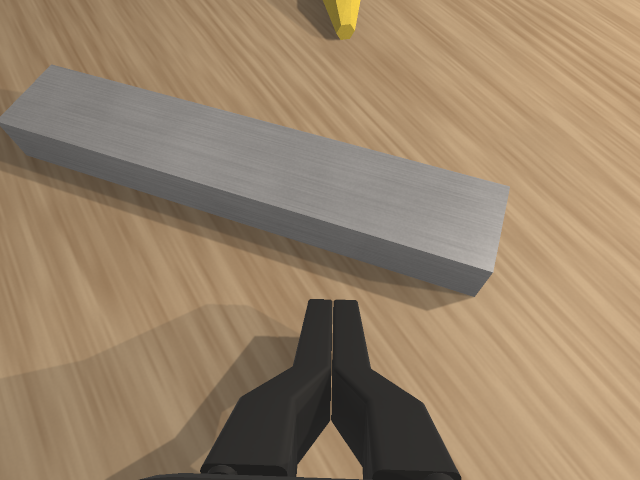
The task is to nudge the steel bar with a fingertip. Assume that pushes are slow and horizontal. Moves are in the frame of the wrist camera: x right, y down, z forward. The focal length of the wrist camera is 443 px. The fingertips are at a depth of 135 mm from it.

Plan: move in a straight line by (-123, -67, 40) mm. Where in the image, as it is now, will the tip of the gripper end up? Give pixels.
(18, 136)

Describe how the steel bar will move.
It slides along with almost no turn.

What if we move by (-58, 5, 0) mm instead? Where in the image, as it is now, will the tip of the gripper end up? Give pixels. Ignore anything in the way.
(143, 340)

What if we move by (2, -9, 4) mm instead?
(338, 293)

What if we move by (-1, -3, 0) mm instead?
(330, 314)
